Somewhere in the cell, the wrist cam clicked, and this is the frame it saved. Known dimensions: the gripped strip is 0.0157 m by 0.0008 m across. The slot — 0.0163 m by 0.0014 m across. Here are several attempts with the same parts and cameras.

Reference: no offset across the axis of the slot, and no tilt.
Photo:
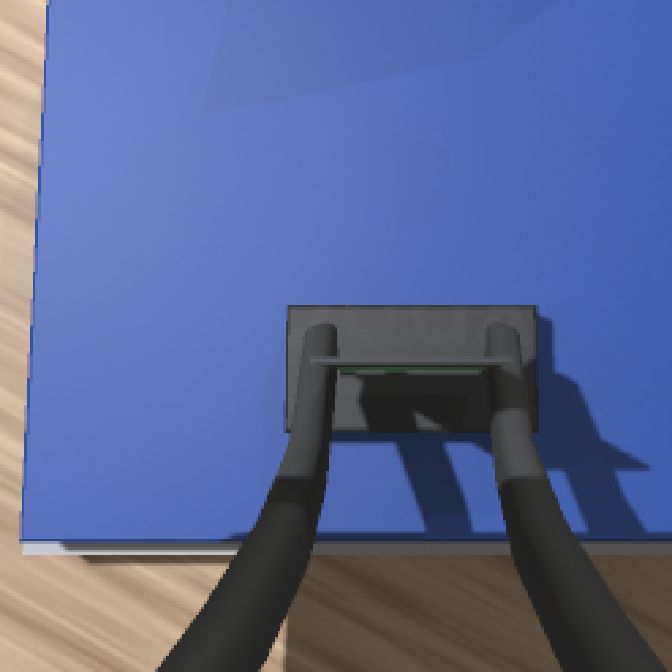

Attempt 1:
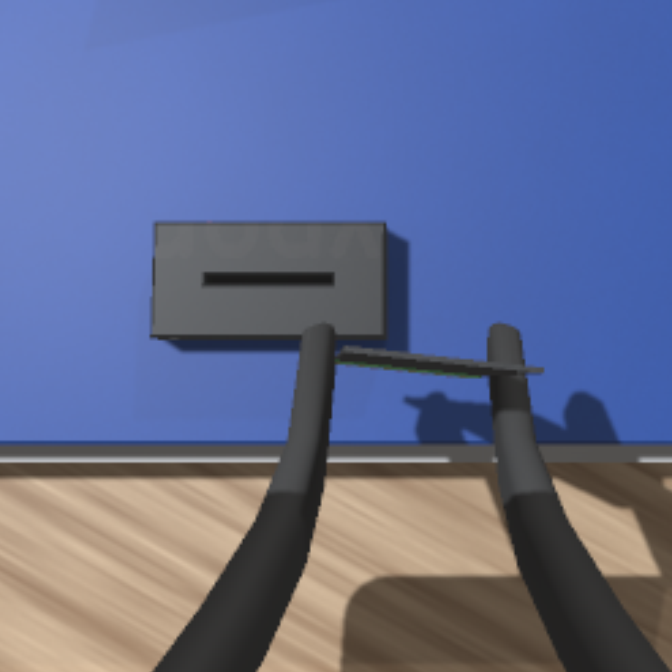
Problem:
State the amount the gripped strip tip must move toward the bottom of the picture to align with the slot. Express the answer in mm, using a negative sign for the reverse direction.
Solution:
-11.3
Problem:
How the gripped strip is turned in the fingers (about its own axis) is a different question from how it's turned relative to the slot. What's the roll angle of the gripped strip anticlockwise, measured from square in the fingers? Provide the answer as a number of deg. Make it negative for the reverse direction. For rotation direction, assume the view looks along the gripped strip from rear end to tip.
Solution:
-6
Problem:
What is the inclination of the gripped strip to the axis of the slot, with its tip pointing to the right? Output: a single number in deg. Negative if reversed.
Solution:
-6
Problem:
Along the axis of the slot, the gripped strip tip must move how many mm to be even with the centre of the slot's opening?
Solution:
Can't tell exactly from nearly end-on: roughly 0 to 14 mm. A look from the side would settle it.

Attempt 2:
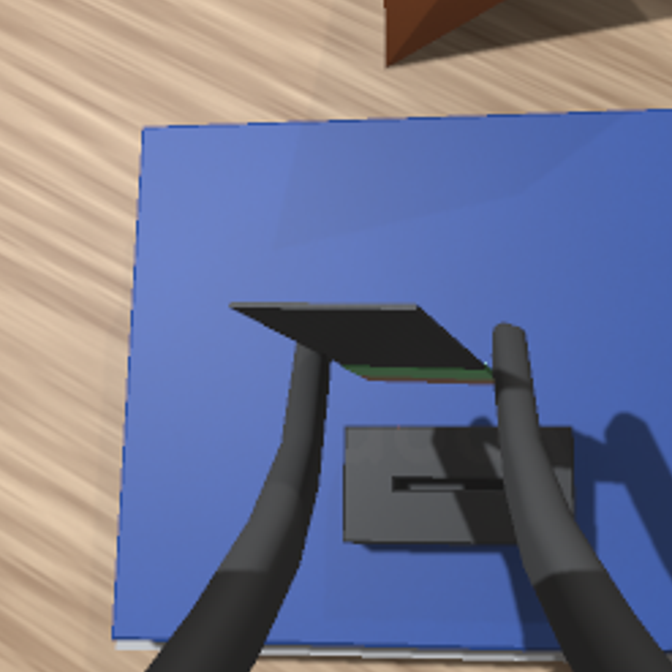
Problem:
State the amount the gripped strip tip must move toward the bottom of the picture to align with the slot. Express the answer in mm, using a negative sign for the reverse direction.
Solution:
12.1
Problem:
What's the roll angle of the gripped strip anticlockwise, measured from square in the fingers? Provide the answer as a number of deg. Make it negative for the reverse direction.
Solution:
-4
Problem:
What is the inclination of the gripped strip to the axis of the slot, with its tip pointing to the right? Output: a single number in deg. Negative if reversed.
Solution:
8
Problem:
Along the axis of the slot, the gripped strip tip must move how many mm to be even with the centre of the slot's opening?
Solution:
Can't tell exactly from nearly end-on: roughly 6 to 21 mm. A look from the side would settle it.

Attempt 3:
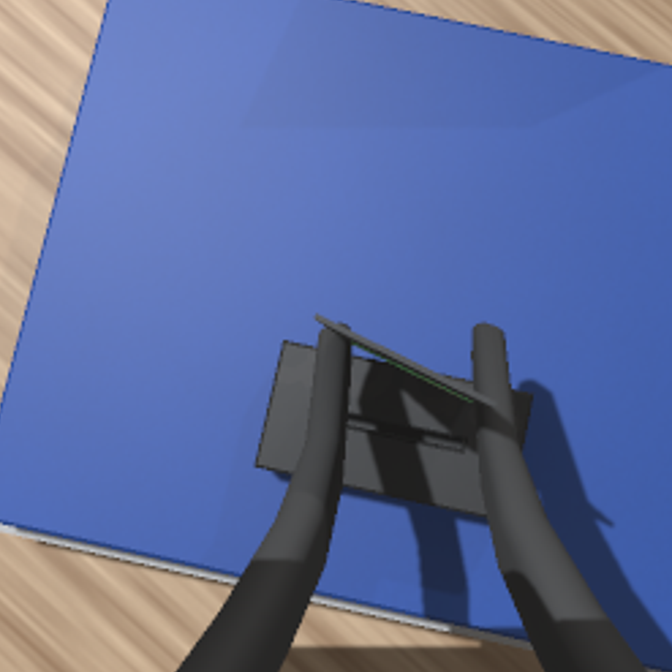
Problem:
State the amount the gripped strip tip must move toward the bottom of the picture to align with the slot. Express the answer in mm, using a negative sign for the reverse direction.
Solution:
7.1
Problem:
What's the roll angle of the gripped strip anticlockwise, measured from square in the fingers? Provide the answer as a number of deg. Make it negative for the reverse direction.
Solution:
-26
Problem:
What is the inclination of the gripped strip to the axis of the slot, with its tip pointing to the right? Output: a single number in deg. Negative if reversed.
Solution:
0
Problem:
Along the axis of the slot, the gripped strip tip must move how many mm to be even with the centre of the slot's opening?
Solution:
Can't tell exactly from nearly end-on: roughly 0 to 4 mm. A look from the side would settle it.

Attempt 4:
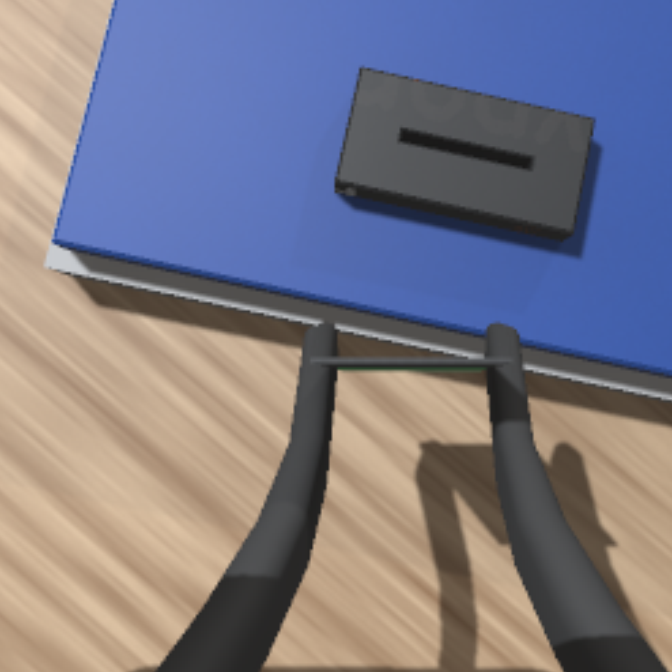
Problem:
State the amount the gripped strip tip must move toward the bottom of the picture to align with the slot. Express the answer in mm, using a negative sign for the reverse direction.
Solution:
-26.3
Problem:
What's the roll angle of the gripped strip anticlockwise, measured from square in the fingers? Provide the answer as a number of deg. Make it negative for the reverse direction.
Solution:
0
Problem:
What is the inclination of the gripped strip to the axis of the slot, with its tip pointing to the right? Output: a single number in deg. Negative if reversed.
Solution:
4
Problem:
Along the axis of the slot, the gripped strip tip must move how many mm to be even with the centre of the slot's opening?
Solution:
Can't tell exactly from nearly end-on: roughly 0 to 6 mm. A look from the side would settle it.

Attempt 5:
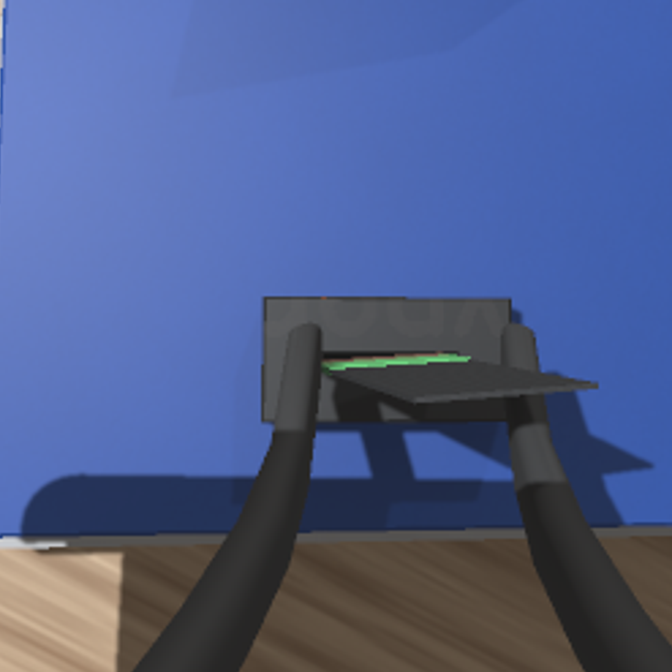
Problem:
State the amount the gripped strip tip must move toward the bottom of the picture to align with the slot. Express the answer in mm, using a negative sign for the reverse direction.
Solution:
0.0
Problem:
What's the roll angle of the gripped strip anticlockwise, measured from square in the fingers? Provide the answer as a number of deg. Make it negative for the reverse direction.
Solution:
2
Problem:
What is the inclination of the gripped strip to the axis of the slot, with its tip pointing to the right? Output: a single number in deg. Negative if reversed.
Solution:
-11
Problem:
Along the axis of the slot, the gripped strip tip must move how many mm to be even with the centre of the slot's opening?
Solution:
Can't tell exactly from nearly end-on: roughly 0 to 7 mm. A look from the side would settle it.

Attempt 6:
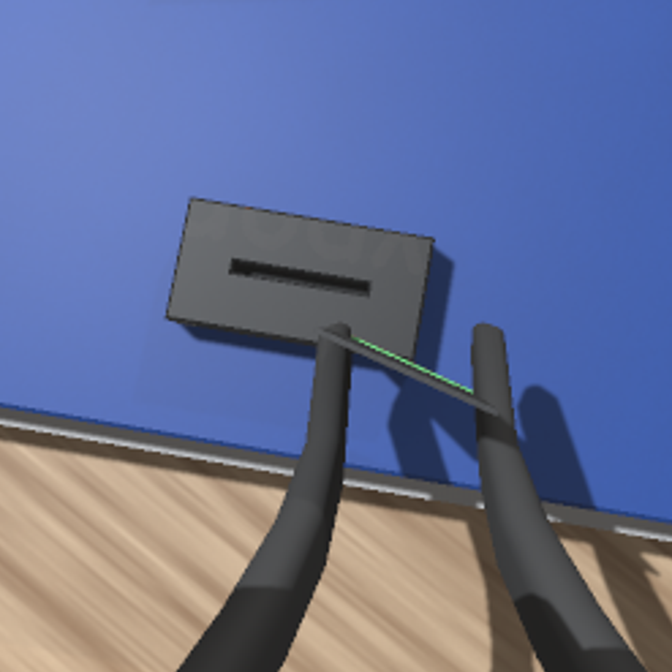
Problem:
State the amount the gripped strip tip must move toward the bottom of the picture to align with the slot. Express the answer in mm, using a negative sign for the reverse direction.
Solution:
-10.3
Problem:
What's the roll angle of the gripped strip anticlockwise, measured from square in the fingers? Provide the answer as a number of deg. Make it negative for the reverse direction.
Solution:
-24
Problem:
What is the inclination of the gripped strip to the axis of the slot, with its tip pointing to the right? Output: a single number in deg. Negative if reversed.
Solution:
0
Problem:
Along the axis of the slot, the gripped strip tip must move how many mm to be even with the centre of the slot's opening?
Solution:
Can't tell exactly from nearly end-on: roughly 0 to 4 mm. A look from the side would settle it.

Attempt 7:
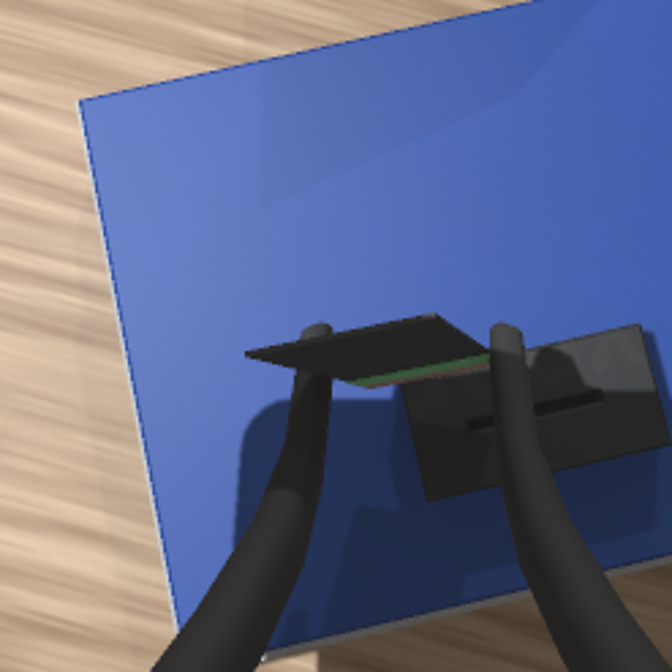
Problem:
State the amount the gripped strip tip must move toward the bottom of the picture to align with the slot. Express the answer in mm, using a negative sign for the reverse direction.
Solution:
4.5
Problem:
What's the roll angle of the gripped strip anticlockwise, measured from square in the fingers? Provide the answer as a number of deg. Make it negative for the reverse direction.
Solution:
10
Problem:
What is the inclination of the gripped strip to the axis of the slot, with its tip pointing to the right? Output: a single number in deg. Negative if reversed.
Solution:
12
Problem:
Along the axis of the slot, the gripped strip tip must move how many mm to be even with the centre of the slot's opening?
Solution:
Can't tell exactly from nearly end-on: roughly 0 to 8 mm. A look from the side would settle it.
